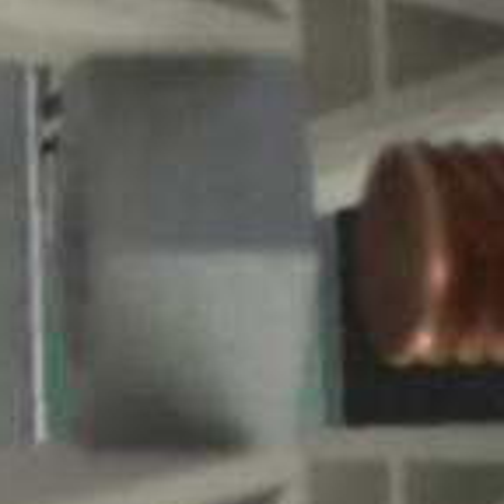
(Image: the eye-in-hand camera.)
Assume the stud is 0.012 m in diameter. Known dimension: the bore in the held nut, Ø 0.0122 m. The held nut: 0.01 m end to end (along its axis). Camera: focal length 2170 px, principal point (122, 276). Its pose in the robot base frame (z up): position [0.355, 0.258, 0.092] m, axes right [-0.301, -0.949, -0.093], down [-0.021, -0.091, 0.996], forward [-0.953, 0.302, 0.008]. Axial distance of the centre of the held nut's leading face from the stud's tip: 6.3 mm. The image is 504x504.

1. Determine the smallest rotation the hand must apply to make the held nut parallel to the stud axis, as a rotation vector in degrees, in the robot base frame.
[0, 0, -5]

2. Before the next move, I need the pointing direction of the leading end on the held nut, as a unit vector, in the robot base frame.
[-0.43, -0.90, -0.09]
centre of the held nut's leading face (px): (273, 253)
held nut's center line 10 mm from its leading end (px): (78, 253)
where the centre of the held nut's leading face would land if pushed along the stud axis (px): (390, 252)
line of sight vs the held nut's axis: 78°
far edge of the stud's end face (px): (353, 253)

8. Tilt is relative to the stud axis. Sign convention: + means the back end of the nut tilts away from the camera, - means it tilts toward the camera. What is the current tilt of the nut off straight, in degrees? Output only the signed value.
+5
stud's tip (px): (390, 252)

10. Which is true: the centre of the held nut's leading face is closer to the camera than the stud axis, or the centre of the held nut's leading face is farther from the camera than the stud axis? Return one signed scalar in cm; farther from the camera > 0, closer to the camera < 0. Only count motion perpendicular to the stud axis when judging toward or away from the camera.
0.00
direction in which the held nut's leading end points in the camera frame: [0.99, 0.00, 0.14]
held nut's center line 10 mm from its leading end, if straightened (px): (81, 254)

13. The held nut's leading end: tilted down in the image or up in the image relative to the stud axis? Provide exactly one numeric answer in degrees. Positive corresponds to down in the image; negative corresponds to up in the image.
0
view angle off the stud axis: 70°
